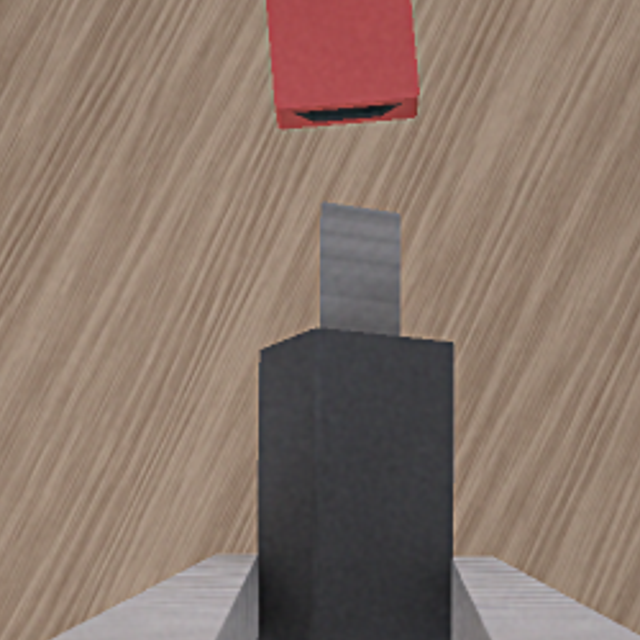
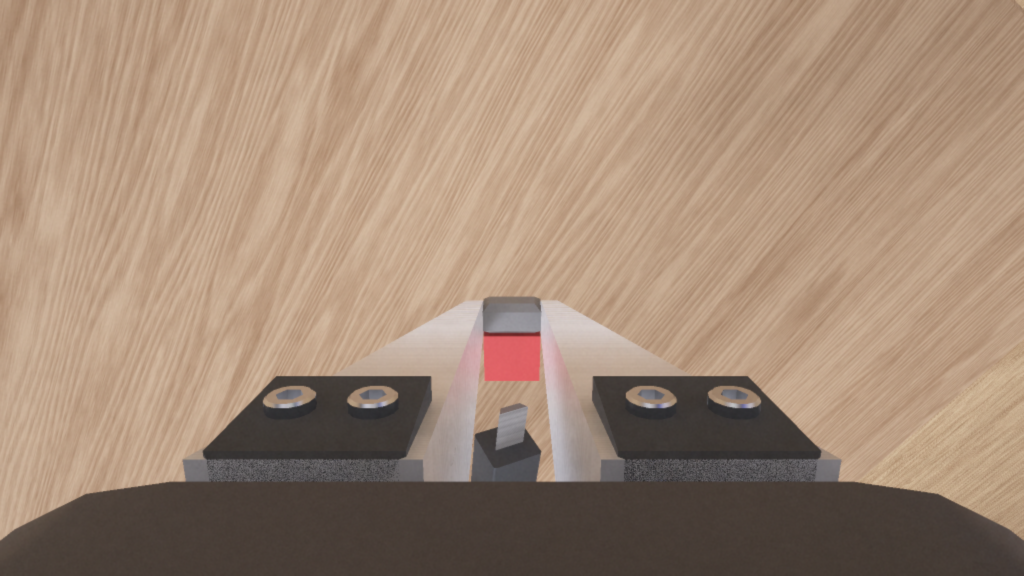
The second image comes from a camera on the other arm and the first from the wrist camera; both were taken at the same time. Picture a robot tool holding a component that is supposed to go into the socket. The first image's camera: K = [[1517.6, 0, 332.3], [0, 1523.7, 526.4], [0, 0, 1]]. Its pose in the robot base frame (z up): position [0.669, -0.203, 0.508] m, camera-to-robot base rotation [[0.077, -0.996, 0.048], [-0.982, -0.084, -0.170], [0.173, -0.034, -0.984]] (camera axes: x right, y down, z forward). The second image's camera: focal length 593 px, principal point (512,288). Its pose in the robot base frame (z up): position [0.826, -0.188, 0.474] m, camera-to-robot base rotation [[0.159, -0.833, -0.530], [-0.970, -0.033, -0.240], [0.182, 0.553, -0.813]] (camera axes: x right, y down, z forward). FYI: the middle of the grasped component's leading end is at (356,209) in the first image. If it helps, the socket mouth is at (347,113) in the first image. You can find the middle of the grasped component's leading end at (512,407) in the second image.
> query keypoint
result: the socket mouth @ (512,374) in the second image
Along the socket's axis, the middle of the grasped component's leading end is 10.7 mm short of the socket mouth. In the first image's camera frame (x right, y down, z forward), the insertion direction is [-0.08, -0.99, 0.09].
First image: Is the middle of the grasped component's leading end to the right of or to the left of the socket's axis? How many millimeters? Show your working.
Leading end at (356,209), socket at (347,113)
Gap along the axis ≈ 10.7 mm
Pushed straight in, it lands at (347,108)
Its miss has a component of 0.7 px to the right
Scale that way ≈ 9.7 px/mm
Offset = 0.7 / 9.7 = 0.1 mm
So: 0.1 mm right
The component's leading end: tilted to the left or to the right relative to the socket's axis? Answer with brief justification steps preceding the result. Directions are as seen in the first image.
Leading end at (356,209)
30 mm back along its center line: (353,504)
If it were straight, that would be at (381,502)
The difference has a component of 27.9 px to the left
At about 9.96 px/mm, that's 27.9 / 9.96 = 2.8 mm
Its tail end leans asin(2.8 / 30) = 5° that way, so its leading end points to the right
So: Right
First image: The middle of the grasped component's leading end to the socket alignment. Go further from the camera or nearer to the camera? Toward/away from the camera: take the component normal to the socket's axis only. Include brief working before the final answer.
The first image: leading end at (356,209), socket at (347,113)
The second image: leading end at (512,407), socket at (512,374)
Let g be the gap along the axis, d the offset away from the first image's camera, and s the offset to the right in the first image
s ≈ 0.1 mm
In the first image it looks 9.5 mm out along the axis: 0.94 g + 0.35 d = 9.5
In the second image it looks 9.4 mm out along the axis: 0.78 g - 0.62 d + 0.02 s = 9.4
Solving: g = 10.7 mm, d = -1.7 mm
So: Further
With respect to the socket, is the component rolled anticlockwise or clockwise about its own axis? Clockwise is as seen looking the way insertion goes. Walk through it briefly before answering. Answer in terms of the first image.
Across its leading end, its midline runs from (317,204) to (394,215)
Matched to the socket, that would run from (313,209) to (399,210)
So it's rolled about 27° clockwise
So: Clockwise
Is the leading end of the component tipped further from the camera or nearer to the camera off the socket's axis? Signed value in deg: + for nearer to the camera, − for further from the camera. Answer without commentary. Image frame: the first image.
1
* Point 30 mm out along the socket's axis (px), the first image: (372,399)
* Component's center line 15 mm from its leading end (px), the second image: (507,445)
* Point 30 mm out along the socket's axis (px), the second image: (512,453)
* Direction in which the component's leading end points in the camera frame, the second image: [0.09, -0.85, -0.52]
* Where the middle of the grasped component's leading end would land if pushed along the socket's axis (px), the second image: (512,378)
